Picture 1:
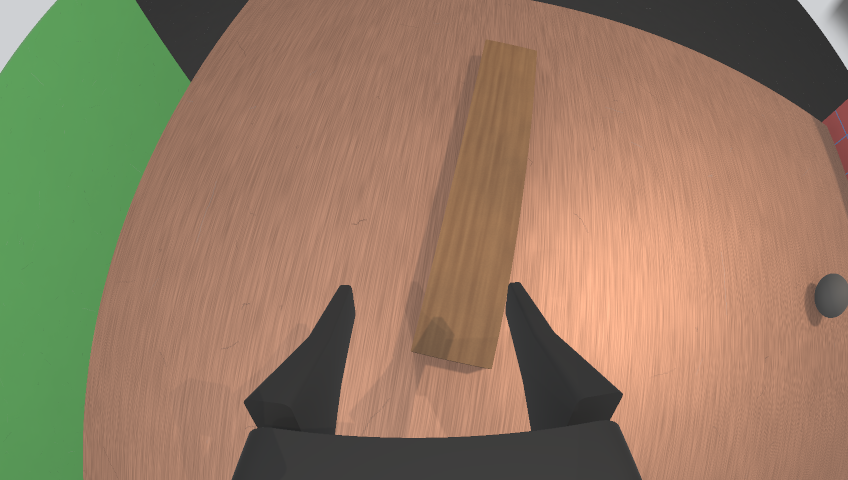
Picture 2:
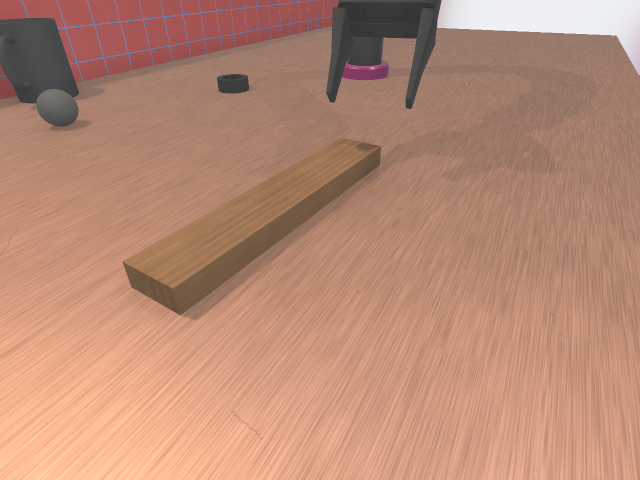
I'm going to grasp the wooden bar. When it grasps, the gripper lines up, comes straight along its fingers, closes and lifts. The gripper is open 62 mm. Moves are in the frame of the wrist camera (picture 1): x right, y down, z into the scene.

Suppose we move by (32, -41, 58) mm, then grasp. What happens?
It's held firmly, and lifts cleanly.

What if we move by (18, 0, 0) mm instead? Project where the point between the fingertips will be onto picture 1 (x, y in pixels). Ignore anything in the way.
(475, 299)

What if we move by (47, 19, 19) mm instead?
(528, 330)
